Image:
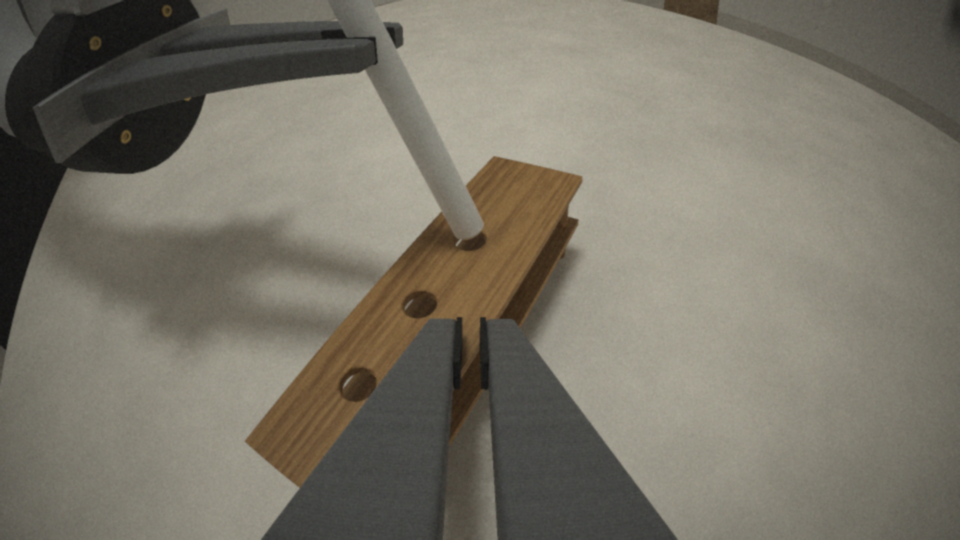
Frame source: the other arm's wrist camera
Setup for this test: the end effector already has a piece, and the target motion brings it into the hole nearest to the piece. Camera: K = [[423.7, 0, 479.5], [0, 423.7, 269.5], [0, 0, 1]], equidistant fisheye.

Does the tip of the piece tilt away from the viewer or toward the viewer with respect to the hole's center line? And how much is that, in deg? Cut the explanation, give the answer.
9° toward
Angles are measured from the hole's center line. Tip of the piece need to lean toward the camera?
No
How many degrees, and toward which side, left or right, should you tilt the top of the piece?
17 degrees, right
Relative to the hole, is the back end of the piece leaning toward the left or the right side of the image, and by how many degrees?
Toward the left side, 17 degrees
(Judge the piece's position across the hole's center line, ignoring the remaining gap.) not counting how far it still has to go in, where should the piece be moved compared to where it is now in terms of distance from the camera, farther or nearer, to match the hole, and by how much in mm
farther, 1 mm
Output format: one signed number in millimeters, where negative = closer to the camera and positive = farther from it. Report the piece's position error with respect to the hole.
-1
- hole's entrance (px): (470, 239)
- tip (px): (470, 232)
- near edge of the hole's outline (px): (471, 250)
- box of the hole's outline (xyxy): [454, 229, 485, 250]
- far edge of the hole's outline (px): (469, 229)
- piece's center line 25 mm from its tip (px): (434, 162)
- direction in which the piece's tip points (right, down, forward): [0.39, 0.72, 0.57]
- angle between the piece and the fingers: 66°
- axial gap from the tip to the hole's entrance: 4 mm
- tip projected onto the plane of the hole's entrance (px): (472, 241)
